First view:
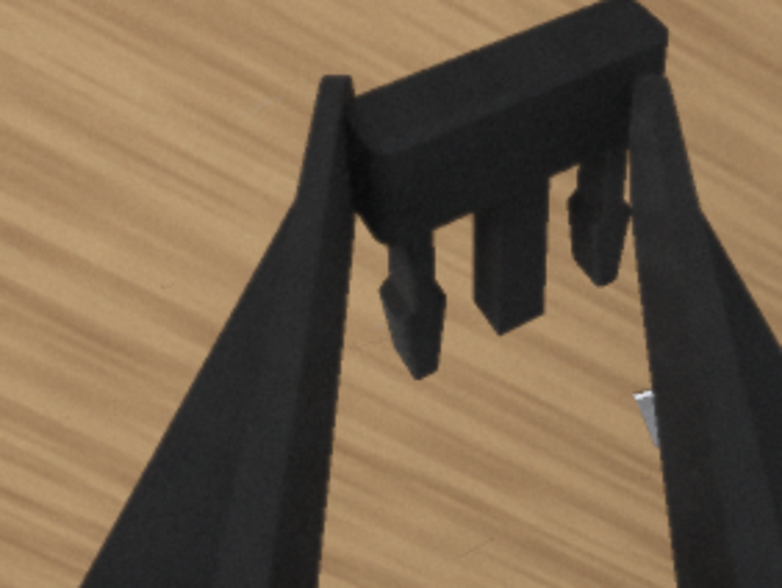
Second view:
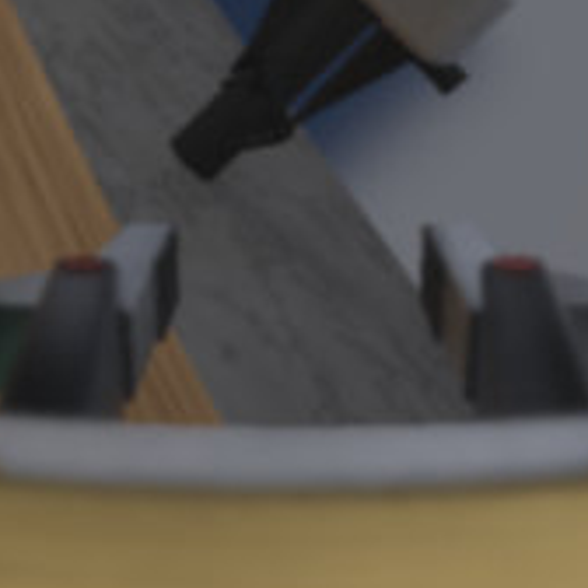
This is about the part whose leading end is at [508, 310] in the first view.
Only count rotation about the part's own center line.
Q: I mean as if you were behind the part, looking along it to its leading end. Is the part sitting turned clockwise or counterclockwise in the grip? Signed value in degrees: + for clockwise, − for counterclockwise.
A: -31.0
